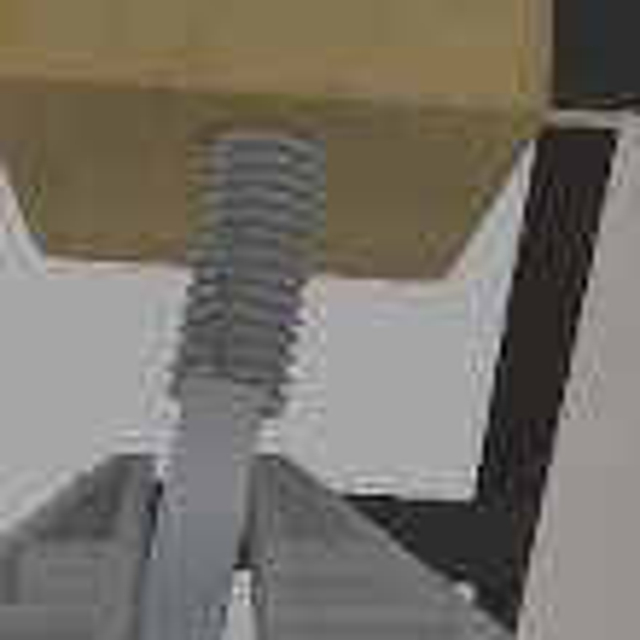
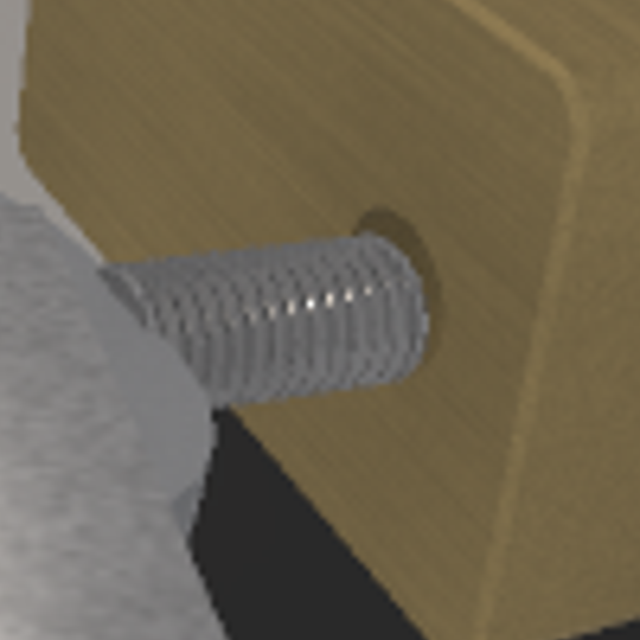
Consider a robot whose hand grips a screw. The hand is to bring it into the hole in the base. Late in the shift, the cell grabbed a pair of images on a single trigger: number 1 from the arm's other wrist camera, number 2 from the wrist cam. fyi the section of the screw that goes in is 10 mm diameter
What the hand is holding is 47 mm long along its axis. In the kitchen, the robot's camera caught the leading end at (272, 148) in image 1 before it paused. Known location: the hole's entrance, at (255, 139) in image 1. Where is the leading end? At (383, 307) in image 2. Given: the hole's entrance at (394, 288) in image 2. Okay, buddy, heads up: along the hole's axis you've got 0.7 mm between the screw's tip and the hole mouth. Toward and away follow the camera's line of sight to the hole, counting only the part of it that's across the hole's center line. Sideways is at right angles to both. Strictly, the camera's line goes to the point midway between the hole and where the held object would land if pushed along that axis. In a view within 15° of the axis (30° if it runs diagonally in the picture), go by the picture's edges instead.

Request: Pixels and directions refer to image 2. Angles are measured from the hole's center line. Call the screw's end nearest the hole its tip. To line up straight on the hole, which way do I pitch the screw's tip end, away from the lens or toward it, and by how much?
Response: Toward the lens, 6°
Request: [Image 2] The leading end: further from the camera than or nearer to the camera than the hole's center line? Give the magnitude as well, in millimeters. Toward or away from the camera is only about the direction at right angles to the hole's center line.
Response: 0.9 mm further
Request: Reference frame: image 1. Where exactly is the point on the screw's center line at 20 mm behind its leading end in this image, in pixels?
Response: (229, 383)
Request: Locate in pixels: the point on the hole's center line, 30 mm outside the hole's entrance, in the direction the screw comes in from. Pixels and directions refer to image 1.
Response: (232, 503)
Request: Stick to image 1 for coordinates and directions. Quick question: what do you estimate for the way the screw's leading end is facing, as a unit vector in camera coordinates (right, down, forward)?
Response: [0.18, -0.95, 0.25]
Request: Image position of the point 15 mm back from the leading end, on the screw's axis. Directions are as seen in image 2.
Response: (199, 331)
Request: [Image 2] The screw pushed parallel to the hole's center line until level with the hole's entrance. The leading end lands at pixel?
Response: (391, 305)
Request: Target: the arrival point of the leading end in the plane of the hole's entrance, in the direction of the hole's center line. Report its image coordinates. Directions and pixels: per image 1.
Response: (273, 140)
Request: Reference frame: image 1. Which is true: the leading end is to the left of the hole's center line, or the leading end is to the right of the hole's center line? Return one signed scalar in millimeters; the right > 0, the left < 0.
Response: 1.4
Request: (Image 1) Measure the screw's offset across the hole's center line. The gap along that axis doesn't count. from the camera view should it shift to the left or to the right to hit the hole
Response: to the left
